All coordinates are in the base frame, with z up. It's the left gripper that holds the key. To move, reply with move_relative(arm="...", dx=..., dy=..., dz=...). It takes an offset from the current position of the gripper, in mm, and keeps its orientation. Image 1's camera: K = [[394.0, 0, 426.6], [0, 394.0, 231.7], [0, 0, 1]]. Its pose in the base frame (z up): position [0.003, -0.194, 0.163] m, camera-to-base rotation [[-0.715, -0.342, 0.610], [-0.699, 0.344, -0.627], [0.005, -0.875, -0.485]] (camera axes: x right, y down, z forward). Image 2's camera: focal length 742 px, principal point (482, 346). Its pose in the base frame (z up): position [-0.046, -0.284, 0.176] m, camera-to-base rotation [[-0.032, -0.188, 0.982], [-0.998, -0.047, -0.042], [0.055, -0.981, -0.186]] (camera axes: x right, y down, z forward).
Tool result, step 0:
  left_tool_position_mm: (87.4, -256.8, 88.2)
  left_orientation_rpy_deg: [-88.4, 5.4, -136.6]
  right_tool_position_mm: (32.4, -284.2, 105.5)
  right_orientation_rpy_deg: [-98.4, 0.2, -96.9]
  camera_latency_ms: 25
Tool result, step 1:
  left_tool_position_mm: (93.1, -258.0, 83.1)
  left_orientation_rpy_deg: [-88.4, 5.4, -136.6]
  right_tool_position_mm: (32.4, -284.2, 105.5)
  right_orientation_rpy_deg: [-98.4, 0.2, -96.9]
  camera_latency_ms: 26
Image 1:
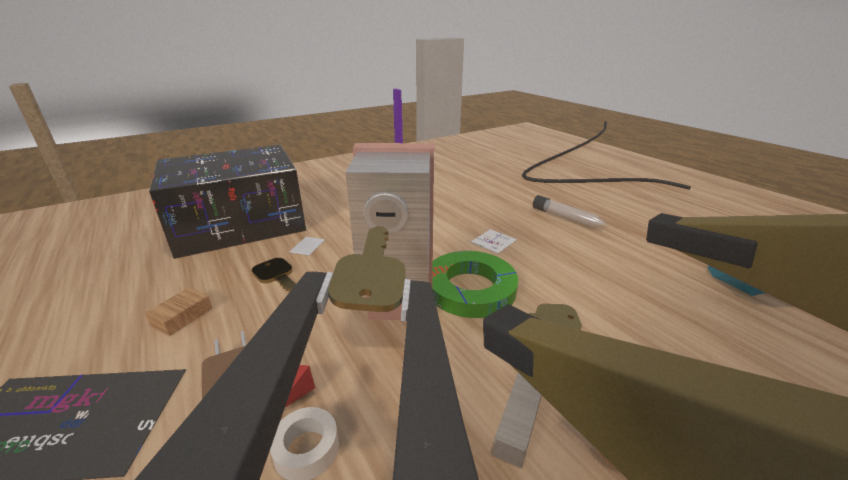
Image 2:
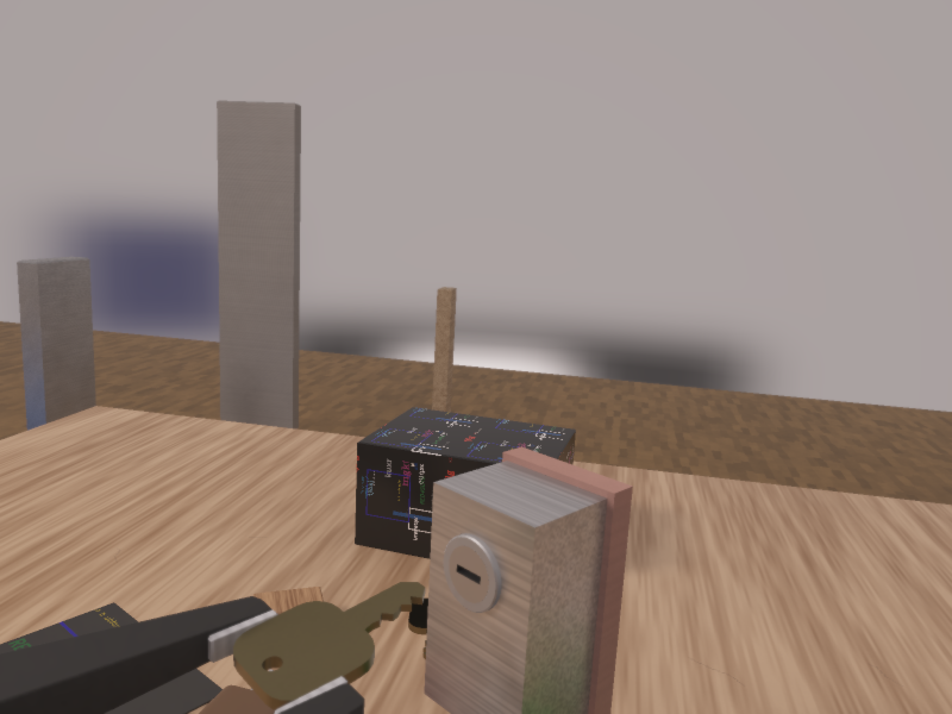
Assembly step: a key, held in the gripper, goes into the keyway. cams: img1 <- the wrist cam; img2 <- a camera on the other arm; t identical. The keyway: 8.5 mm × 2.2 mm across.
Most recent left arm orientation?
[-88.4, 5.4, -136.6]
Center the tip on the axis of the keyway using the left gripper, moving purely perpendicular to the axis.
move_relative(arm="left", dx=-0.4, dy=-0.3, dz=-1.3)
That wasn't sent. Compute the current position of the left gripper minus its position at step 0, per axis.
(5.7, -1.2, -5.1)
